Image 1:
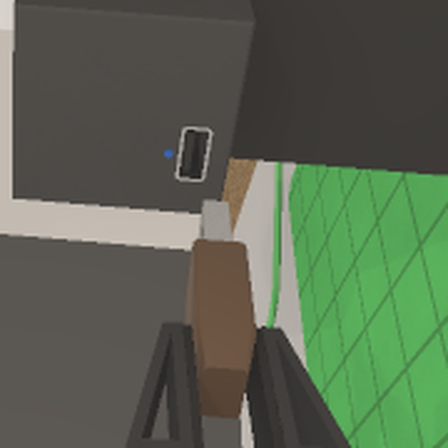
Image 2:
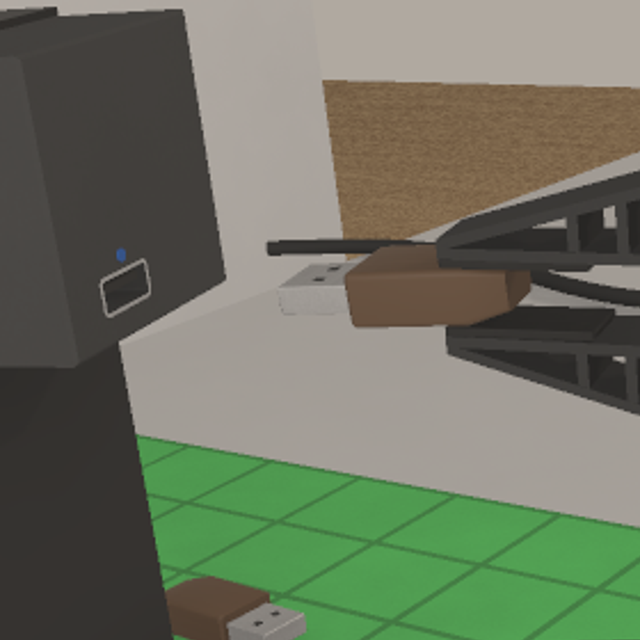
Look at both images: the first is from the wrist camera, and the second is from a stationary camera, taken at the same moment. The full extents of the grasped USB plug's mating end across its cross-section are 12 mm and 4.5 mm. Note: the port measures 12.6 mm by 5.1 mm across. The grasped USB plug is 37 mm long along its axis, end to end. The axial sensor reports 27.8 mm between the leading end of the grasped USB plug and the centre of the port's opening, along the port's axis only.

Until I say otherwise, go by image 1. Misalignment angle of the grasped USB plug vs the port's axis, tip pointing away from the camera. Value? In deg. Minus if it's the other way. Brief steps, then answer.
Tip at [212, 226]
30 mm back along its center line: [220, 356]
If it were straight, that would be at [226, 358]
The difference has a component of 1.7 px closer to the camera
At about 4.61 px/mm, that's 1.7 / 4.61 = 0.4 mm
Its tail end leans asin(0.4 / 30) = 1° that way, so its tip points farther from the camera
Answer: 1

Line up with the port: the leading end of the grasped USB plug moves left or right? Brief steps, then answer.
Tip at [212, 226], port at [193, 154]
Gap along the axis ≈ 27.8 mm
Pushed straight in, it lands at [202, 140]
Its miss has a component of 10.3 px right
Scale that way ≈ 4.81 px/mm
Offset = 10.3 / 4.81 = 2.1 mm
Answer: left

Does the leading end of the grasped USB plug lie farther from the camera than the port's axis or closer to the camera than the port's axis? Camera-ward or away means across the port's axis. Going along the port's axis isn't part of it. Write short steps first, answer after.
Image 1: tip at [212, 226], port at [193, 154]
Image 2: tip at [296, 289], port at [126, 287]
Let g be the gap along the axis, d the offset away from image 1's camera, and s the offset to the right in image 1
s ≈ 2.1 mm
In image 1 it looks 13.1 mm out along the axis: 0.58 g + 0.82 d - 0.01 s = 13.1
In image 2 it looks 25.6 mm out along the axis: 0.84 g - 0.48 d + 0.26 s = 25.6
Solving: g = 27.8 mm, d = -3.6 mm
Answer: closer
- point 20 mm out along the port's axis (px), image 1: [199, 215]
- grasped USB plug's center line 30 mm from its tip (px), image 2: [476, 283]
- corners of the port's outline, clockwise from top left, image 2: [101, 283], [144, 261], [149, 292], [107, 314]
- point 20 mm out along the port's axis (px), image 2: [238, 288]
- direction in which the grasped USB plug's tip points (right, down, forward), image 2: [-0.94, 0.00, 0.35]
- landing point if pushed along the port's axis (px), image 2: [140, 289]

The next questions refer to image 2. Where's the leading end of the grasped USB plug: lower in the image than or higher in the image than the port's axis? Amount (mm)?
lower, 0.2 mm

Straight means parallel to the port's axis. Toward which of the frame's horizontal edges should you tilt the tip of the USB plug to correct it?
Toward the top edge

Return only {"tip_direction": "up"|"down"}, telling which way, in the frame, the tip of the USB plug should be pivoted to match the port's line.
{"tip_direction": "up"}
